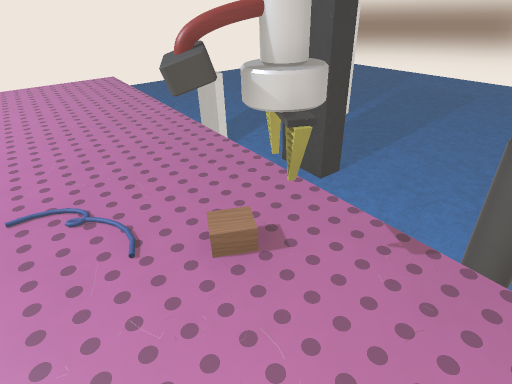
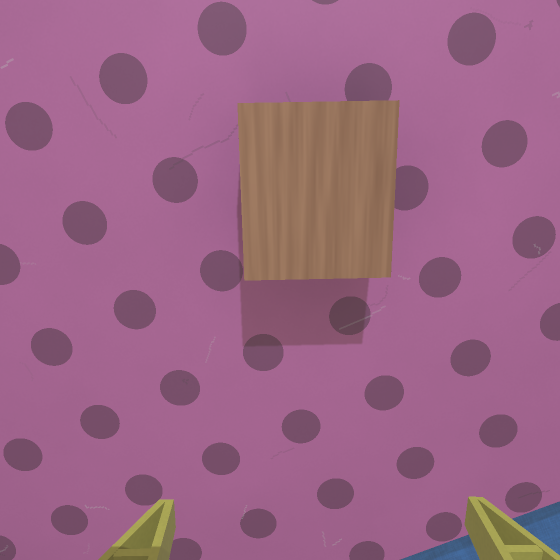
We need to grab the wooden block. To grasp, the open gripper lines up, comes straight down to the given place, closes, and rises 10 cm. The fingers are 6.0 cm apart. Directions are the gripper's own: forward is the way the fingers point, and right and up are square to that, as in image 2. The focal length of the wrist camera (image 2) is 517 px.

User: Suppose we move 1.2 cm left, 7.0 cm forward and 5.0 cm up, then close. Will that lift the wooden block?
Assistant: No
